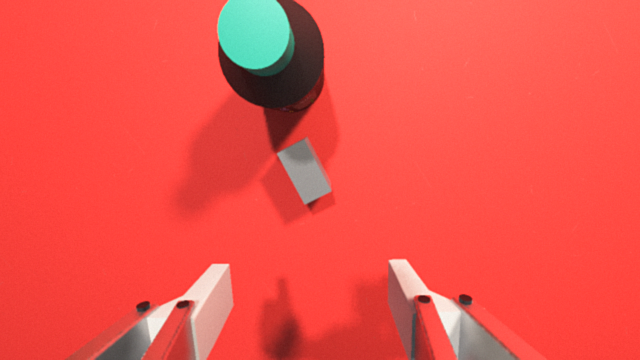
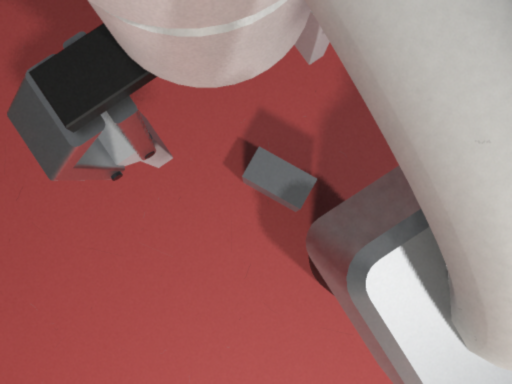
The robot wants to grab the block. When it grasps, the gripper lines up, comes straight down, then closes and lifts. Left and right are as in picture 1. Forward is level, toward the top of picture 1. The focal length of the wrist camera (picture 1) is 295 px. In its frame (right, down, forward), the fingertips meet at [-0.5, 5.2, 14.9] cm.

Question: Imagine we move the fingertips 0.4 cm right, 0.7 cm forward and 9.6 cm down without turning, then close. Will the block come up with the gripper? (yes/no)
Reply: no

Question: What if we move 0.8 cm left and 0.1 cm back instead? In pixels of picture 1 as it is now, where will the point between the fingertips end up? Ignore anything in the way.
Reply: [294, 285]

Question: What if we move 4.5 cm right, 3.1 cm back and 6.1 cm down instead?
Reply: [376, 277]

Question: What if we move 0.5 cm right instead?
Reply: [318, 283]

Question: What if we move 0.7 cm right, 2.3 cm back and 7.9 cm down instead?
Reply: [323, 255]
